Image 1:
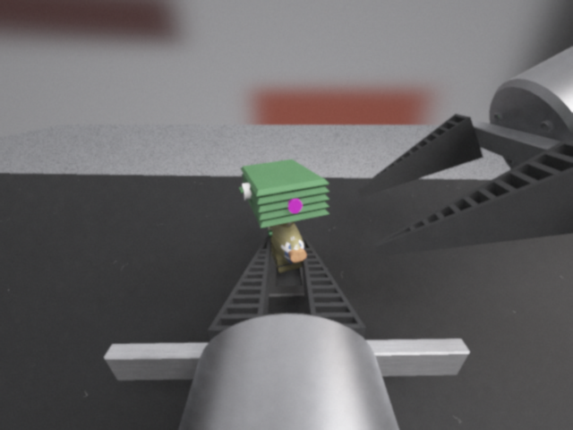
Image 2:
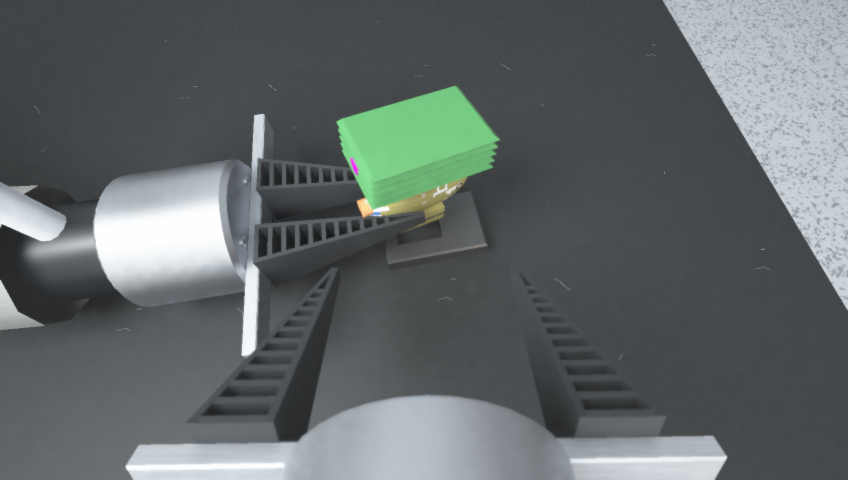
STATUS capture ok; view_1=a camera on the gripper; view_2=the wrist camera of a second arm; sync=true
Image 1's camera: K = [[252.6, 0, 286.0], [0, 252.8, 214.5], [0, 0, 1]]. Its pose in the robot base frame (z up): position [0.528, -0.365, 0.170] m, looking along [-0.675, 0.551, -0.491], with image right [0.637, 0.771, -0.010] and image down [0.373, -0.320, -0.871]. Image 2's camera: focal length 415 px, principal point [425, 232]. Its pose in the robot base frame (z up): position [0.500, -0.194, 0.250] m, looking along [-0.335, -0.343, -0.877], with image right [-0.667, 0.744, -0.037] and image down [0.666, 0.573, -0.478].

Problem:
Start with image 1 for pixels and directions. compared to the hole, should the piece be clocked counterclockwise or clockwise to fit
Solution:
clockwise
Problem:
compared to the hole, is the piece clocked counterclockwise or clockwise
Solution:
counterclockwise
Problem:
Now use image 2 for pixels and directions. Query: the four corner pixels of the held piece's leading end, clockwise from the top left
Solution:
[391, 211], [427, 197], [440, 218], [402, 232]
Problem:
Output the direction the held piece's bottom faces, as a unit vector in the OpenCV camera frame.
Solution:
[-0.03, 0.54, 0.84]
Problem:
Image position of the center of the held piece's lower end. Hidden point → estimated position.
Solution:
[415, 214]
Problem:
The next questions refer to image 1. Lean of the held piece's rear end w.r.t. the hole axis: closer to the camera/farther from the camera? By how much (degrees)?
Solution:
farther, 4.6 deg
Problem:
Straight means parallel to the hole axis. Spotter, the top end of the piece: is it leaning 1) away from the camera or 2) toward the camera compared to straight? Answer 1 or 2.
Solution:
1
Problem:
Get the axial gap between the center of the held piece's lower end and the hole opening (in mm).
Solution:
11.5 mm
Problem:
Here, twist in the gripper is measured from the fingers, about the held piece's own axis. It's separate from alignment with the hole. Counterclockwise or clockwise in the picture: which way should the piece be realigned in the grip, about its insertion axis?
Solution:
clockwise
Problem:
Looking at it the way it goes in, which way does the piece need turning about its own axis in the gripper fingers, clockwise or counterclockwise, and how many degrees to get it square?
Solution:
16.4° clockwise
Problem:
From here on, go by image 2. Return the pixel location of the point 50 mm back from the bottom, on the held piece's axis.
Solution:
[417, 148]
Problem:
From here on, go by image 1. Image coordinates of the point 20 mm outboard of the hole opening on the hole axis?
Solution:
[288, 250]
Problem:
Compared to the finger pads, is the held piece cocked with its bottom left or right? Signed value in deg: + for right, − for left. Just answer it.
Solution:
3.7
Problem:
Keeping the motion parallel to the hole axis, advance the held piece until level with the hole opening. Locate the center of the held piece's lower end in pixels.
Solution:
[286, 273]
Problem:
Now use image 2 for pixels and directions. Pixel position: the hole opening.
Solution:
[417, 227]
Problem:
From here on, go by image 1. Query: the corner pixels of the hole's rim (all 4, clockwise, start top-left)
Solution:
[276, 262], [299, 261], [302, 285], [276, 286]
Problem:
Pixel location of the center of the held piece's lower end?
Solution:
[286, 260]
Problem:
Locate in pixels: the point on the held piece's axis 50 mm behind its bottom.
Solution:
[280, 191]
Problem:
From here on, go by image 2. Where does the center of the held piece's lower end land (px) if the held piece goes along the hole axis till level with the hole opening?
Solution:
[416, 225]
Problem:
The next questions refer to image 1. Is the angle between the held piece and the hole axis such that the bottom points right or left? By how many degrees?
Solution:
right, 3.7 deg
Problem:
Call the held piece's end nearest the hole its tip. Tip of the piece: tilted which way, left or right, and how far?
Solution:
3.7° to the right
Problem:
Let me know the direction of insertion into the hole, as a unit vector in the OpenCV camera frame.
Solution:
[0.01, 0.87, 0.49]
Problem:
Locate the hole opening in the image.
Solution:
[288, 273]
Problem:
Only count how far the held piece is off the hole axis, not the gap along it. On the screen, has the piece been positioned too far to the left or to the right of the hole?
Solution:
It has been positioned too far to the left.
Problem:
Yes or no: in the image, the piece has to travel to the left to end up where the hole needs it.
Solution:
No
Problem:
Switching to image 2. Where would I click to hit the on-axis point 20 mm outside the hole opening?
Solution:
[415, 208]
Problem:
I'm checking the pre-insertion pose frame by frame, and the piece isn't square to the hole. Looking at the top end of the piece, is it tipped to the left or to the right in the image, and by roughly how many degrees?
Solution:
To the right, about 4.4°
